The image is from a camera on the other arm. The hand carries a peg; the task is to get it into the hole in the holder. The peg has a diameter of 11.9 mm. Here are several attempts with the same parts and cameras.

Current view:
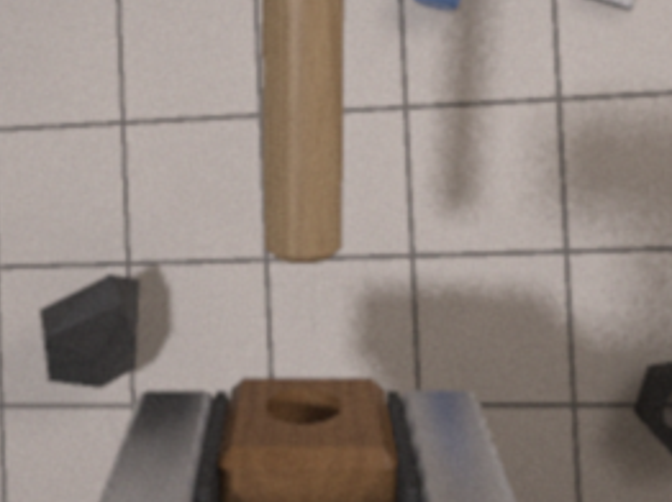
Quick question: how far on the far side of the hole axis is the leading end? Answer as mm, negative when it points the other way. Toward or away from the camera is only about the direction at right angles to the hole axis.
0.0
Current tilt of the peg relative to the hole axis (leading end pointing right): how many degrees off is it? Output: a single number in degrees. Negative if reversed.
0
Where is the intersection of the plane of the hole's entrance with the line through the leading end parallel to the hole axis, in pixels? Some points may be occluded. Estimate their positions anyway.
(303, 405)
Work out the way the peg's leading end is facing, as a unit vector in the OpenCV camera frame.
[0.00, 0.98, 0.19]
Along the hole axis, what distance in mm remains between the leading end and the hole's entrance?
24.8 mm

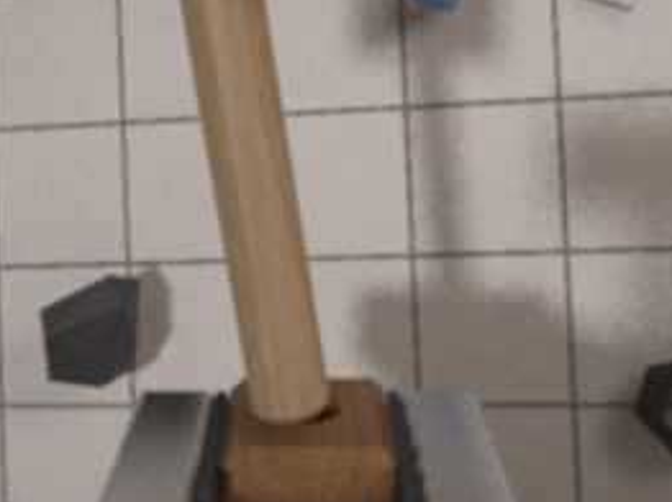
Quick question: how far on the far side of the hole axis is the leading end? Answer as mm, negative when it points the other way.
-5.9
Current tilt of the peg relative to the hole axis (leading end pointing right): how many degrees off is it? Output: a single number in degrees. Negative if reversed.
+9
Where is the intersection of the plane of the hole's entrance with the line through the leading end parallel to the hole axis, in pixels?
(292, 424)
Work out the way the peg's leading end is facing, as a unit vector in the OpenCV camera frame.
[0.16, 0.98, 0.14]
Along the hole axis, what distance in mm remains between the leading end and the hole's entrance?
2.2 mm

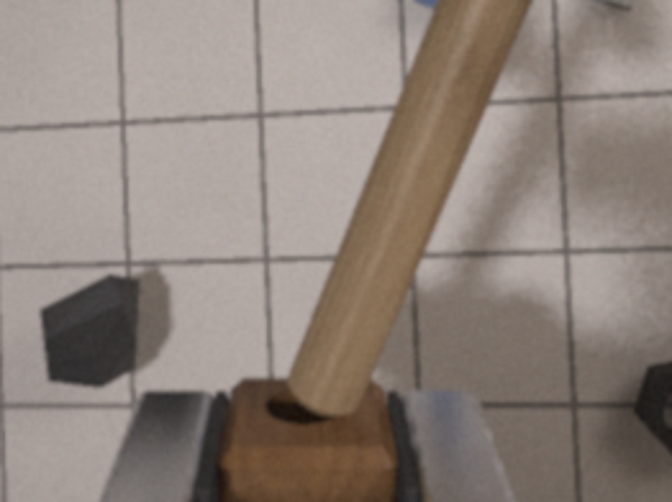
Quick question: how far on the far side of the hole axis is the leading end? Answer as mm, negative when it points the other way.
-2.1
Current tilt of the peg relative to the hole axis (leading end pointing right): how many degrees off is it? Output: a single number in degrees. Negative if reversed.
-20
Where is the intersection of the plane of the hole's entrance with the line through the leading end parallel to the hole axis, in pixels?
(320, 412)
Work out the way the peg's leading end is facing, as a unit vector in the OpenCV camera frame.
[-0.34, 0.90, 0.26]
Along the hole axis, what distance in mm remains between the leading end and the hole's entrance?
2.3 mm

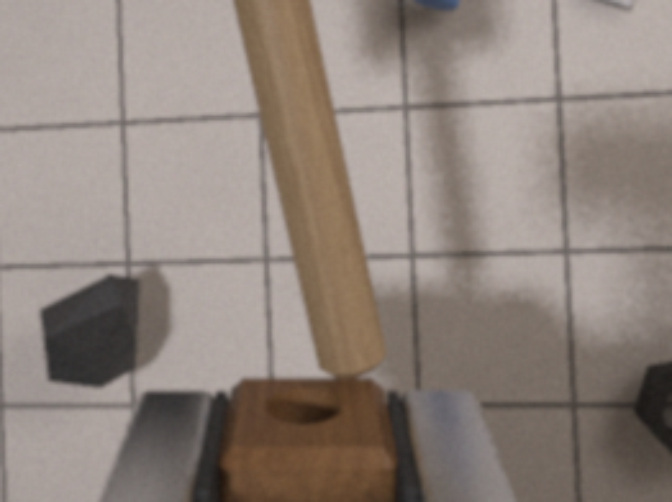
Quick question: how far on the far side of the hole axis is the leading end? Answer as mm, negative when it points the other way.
+11.2
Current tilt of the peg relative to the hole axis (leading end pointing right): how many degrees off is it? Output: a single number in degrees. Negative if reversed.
+12
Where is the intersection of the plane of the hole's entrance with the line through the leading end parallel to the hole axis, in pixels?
(354, 375)
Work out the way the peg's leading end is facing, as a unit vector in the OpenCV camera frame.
[0.22, 0.96, 0.19]
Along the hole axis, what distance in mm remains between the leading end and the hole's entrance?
1.7 mm

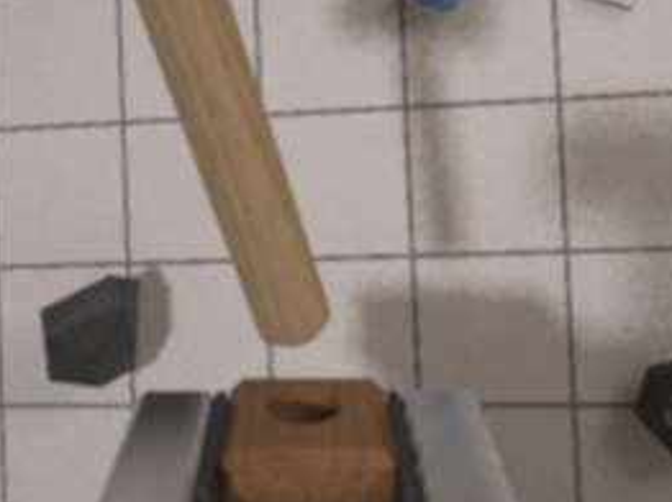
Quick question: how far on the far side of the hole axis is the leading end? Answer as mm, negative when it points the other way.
+2.0
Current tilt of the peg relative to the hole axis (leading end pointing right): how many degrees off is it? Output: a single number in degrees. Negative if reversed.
+16
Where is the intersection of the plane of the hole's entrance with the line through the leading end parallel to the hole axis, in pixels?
(297, 400)
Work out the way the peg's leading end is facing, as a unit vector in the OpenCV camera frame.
[0.27, 0.88, 0.40]
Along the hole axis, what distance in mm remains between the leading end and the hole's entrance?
12.0 mm

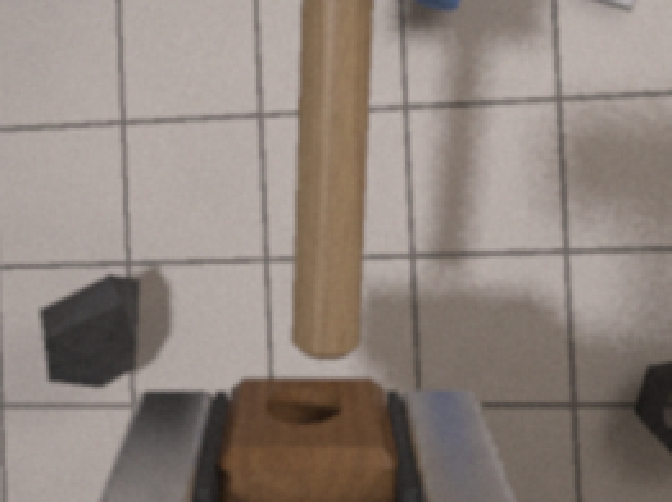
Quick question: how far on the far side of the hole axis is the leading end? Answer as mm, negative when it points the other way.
+15.7
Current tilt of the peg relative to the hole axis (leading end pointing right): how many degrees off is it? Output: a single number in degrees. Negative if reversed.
-2
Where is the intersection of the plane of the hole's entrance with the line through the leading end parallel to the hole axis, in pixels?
(325, 364)
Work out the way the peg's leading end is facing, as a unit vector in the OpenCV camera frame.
[-0.03, 0.98, 0.18]
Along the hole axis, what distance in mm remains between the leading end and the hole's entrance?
2.6 mm

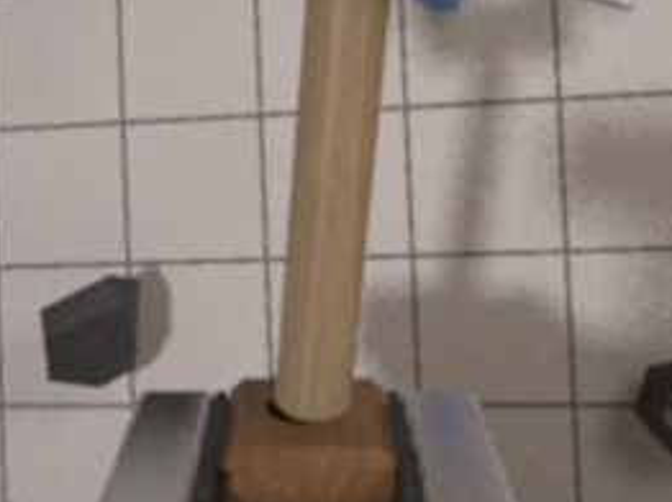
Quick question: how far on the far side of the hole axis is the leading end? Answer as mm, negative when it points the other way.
-1.8
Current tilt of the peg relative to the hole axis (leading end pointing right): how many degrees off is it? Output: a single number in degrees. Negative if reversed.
-5
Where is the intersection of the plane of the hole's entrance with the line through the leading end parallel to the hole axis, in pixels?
(311, 411)
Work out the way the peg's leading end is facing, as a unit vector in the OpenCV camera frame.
[-0.08, 0.97, 0.22]
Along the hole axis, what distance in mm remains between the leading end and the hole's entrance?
0.5 mm

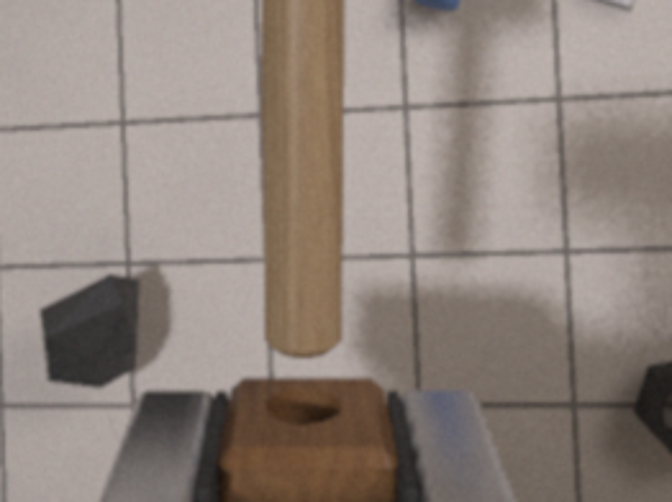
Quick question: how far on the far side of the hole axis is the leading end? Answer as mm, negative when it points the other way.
-1.8
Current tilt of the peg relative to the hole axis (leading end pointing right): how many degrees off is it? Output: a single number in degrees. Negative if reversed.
0
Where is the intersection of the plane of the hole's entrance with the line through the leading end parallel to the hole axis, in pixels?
(303, 411)
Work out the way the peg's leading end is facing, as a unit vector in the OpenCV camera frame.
[0.00, 0.98, 0.19]
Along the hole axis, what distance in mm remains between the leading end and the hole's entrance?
10.7 mm
